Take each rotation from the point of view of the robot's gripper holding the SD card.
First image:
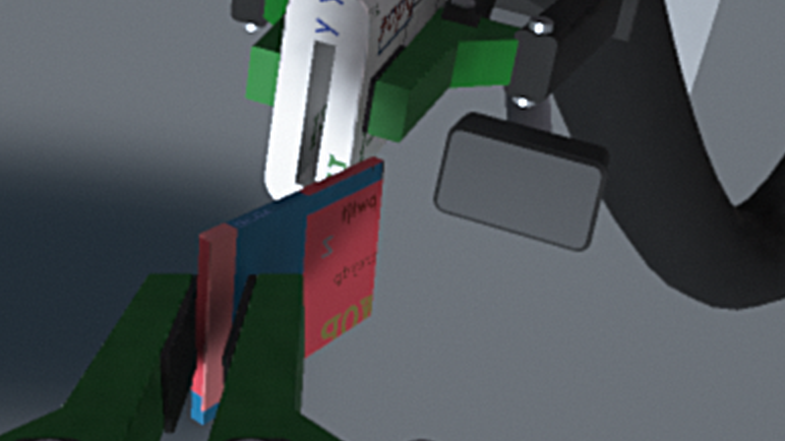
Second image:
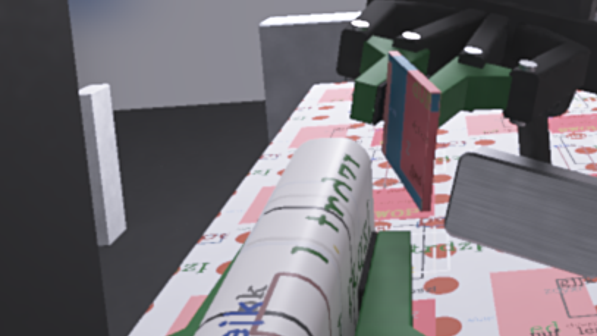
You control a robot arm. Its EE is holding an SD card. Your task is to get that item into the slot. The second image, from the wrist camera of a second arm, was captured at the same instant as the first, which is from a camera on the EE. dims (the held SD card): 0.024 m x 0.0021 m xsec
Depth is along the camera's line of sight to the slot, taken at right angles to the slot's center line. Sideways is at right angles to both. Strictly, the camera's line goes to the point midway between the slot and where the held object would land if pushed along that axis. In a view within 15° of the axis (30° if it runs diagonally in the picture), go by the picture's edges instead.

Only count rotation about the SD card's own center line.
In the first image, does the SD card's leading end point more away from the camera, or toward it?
away
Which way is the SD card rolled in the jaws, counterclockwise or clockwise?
clockwise
